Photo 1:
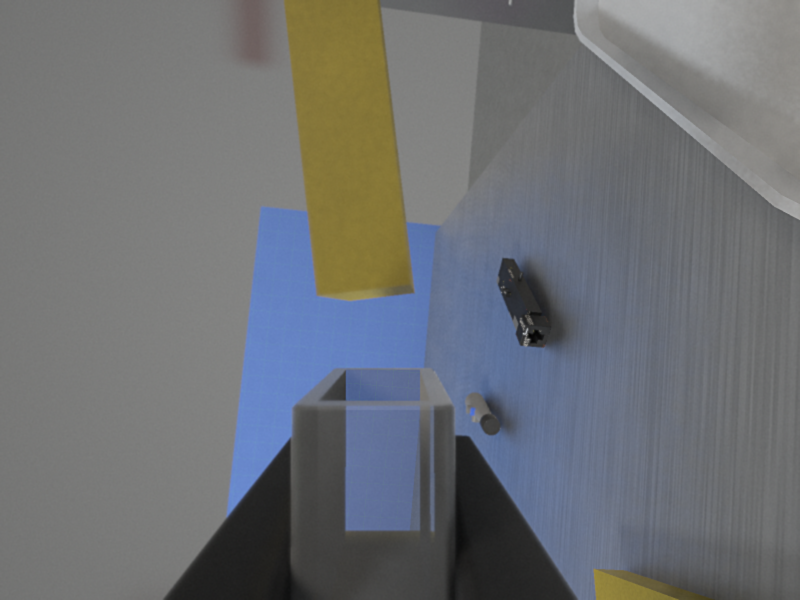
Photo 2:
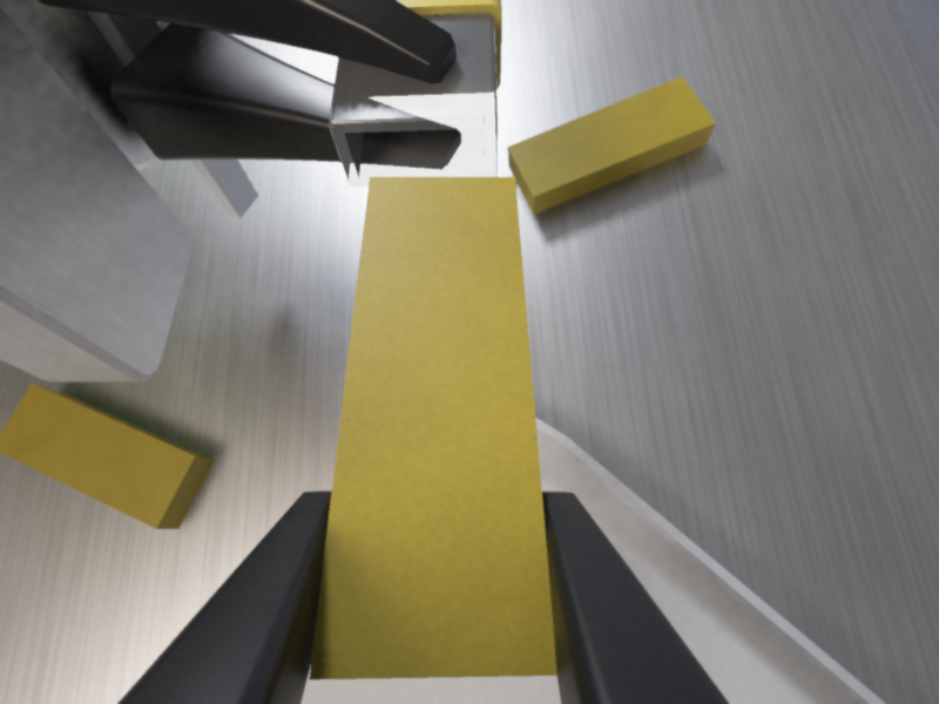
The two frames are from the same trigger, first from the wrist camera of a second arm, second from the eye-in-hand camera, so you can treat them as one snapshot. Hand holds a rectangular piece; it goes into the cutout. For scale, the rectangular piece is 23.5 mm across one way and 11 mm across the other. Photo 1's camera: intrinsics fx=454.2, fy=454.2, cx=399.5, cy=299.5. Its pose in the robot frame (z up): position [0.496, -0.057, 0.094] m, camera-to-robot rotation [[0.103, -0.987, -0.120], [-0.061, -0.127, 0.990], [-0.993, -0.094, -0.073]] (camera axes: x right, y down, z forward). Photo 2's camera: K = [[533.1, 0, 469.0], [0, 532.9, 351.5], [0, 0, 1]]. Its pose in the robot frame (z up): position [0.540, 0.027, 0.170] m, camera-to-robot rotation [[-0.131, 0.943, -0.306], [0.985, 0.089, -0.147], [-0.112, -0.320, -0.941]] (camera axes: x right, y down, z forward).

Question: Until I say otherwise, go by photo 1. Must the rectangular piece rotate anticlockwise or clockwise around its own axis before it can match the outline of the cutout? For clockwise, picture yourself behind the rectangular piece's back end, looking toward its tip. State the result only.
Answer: anticlockwise

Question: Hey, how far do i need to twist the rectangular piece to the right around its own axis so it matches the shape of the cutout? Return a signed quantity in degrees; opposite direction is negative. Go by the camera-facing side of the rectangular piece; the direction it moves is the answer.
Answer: 2.9

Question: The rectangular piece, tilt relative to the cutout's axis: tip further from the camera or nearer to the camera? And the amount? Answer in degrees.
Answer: nearer, 1.2°

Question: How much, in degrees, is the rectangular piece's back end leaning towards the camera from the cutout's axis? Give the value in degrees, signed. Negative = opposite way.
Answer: -1.2

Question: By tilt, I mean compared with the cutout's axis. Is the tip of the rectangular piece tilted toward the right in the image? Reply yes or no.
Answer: yes

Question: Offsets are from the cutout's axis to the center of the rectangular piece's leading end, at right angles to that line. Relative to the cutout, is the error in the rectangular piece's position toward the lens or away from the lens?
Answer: Away from the lens

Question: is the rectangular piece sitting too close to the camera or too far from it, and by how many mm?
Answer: too far from the camera, 4.9 mm
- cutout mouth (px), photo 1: (379, 382)
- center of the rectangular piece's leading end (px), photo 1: (374, 294)
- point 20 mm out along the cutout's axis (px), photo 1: (379, 228)
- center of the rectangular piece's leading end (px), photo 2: (443, 202)
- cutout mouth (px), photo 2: (417, 155)
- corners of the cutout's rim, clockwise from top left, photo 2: (343, 132), (484, 128), (484, 176), (359, 180)
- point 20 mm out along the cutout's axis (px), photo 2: (413, 247)
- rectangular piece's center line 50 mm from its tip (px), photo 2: (439, 494)
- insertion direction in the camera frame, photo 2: [0.00, -0.91, 0.41]
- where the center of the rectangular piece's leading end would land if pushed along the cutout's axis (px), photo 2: (444, 151)
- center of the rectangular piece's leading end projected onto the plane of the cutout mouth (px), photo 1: (374, 376)
